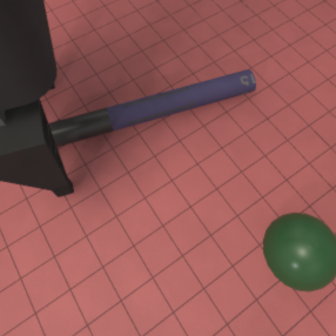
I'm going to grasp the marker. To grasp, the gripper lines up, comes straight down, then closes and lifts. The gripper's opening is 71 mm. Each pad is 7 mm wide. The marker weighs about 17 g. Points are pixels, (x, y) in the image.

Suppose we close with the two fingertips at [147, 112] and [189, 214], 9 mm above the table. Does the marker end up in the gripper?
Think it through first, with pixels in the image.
Way in: a finger hits the marker at [138, 105].
Answer: No.
